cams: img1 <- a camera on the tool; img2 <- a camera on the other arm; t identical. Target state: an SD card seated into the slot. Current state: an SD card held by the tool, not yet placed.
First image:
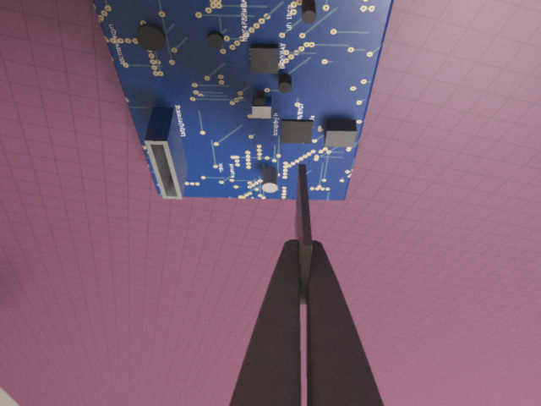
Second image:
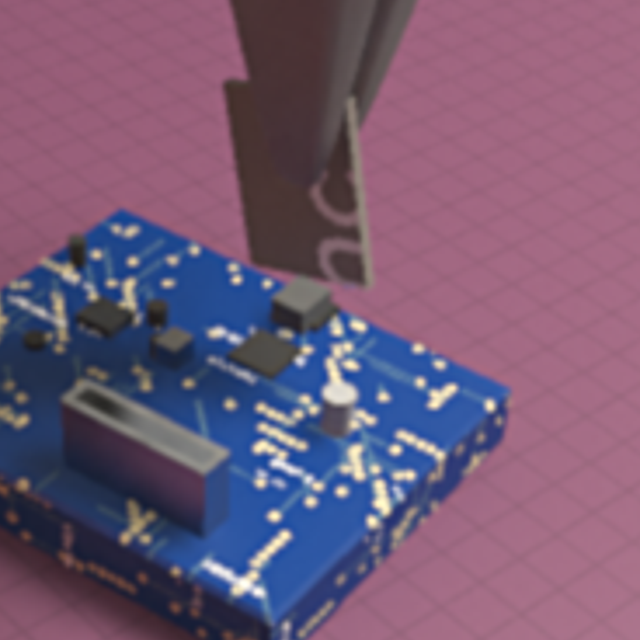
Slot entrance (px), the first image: (164, 172)
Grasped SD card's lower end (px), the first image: (299, 194)
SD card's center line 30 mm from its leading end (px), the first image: (304, 271)
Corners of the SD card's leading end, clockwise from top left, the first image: (298, 163), (305, 163), (301, 222), (294, 222)
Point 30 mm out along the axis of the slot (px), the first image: (147, 257)
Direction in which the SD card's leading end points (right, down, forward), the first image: [0.01, -0.67, 0.74]
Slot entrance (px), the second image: (144, 425)
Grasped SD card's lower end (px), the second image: (311, 275)
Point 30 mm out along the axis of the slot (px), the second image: (141, 262)
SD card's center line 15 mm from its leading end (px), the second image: (300, 191)
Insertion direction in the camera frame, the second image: [-0.08, 0.68, 0.73]
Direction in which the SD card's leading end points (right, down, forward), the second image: [0.10, 0.77, 0.63]
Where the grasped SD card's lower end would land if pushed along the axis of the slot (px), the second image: (309, 305)
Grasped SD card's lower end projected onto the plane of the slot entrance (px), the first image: (299, 179)
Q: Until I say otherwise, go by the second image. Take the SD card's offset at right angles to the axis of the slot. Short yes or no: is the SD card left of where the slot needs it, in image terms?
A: No
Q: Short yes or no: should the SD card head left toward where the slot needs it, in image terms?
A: Yes
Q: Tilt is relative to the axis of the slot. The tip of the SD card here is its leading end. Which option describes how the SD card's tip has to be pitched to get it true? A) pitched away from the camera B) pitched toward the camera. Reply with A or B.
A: A
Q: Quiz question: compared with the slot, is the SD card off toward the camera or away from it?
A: Away from it
